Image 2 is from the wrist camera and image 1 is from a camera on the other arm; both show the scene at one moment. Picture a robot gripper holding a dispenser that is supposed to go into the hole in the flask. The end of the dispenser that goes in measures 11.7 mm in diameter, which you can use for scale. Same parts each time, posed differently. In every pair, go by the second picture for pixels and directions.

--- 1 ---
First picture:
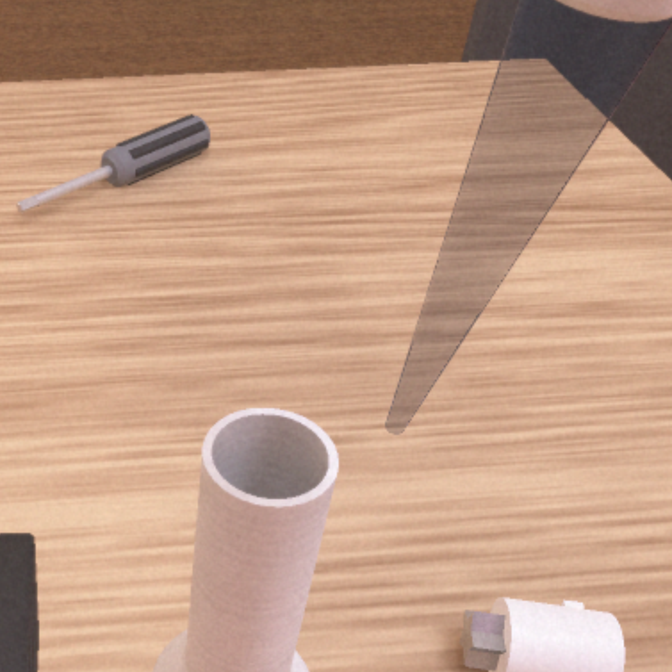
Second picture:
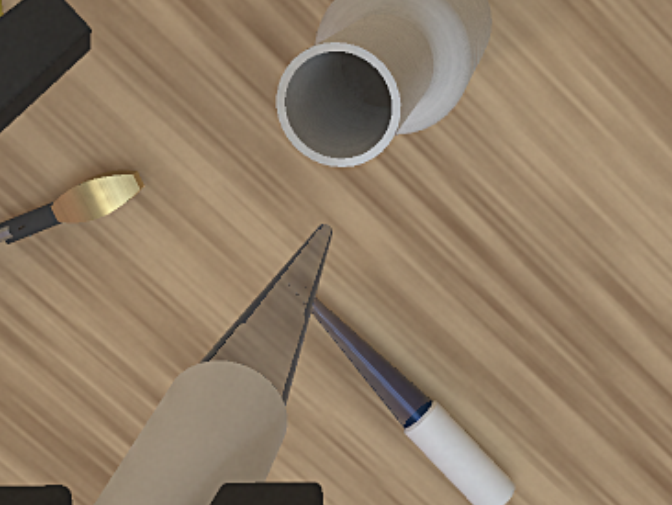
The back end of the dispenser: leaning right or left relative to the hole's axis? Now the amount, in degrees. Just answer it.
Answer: left, 2°
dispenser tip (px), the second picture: (324, 231)
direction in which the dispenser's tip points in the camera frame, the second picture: [0.03, -0.41, 0.91]

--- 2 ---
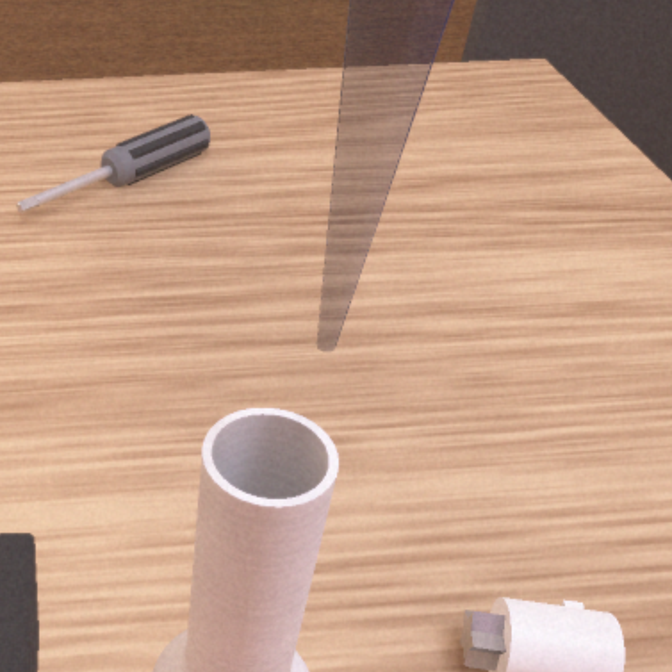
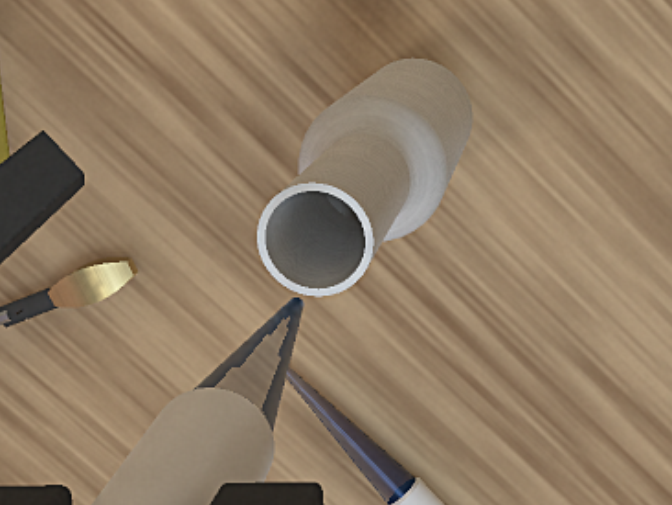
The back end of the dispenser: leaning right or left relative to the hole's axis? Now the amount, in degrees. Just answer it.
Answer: right, 2°
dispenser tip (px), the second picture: (296, 304)
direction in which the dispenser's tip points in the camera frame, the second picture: [-0.03, -0.28, 0.96]

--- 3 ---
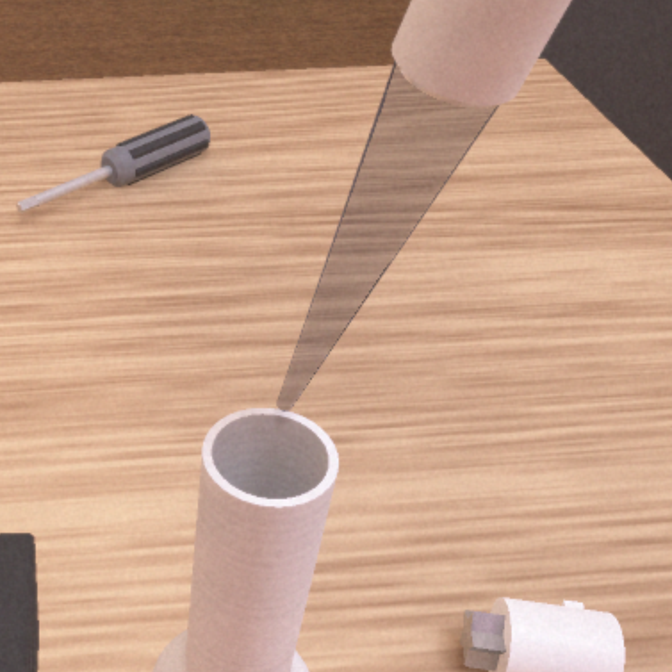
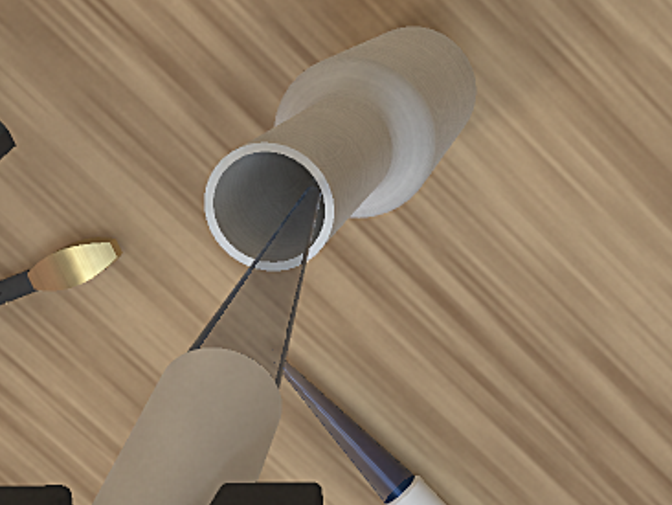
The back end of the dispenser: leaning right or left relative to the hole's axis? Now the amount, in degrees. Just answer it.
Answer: right, 1°
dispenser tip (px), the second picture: (313, 193)
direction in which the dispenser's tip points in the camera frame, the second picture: [0.02, -0.48, 0.88]
